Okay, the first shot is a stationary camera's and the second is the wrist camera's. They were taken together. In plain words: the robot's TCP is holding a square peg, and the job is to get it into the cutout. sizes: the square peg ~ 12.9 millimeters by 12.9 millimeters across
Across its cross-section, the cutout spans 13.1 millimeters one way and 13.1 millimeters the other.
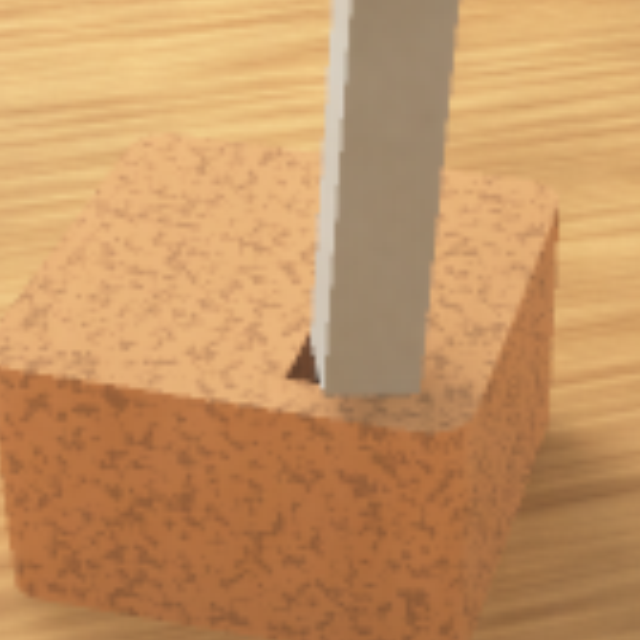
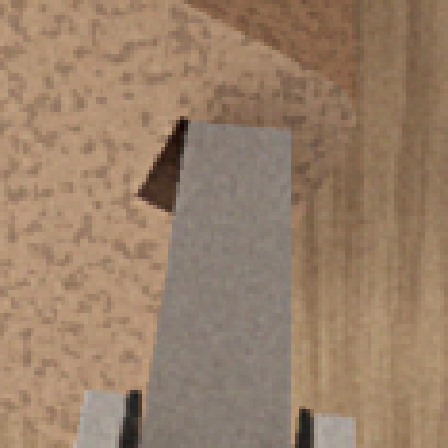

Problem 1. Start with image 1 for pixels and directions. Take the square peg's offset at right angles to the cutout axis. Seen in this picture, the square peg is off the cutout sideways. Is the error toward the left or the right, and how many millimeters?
Toward the right, 2.5 mm
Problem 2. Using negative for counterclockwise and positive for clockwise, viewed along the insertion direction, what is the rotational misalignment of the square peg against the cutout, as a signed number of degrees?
-24°
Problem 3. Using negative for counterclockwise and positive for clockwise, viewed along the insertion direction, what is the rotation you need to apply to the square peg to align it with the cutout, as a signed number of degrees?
+24°
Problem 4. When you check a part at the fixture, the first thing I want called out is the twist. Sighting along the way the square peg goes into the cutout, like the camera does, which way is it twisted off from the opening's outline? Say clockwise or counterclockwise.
counterclockwise
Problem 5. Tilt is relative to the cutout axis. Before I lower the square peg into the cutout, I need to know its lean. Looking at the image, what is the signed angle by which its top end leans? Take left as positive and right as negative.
-4°
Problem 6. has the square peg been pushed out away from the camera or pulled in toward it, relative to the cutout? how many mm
pulled in toward the camera, 3.8 mm
